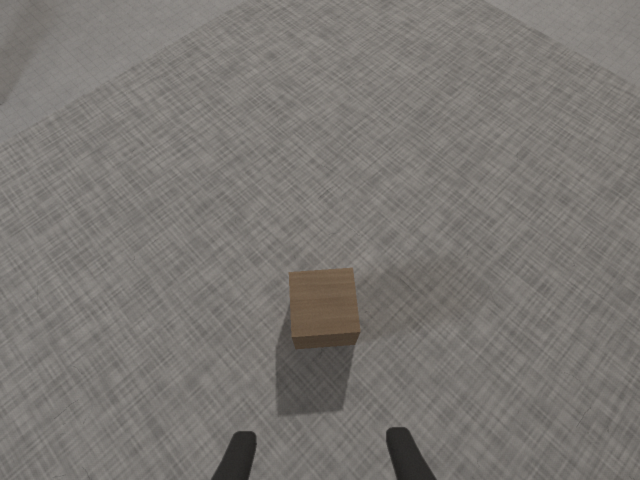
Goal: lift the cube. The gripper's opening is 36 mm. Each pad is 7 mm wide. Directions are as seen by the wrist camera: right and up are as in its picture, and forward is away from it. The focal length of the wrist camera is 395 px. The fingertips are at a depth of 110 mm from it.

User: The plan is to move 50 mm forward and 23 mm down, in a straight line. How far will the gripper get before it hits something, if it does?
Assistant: All the way

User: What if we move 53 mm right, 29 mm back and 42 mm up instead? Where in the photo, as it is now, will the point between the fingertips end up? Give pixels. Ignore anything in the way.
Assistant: (579, 304)

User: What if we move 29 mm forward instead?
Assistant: (321, 397)

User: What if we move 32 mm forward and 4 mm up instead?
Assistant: (321, 384)

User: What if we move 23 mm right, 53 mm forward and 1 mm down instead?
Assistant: (376, 377)

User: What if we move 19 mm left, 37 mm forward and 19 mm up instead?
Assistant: (269, 337)

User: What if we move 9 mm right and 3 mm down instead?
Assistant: (353, 449)

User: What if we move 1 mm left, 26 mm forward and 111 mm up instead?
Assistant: (318, 77)
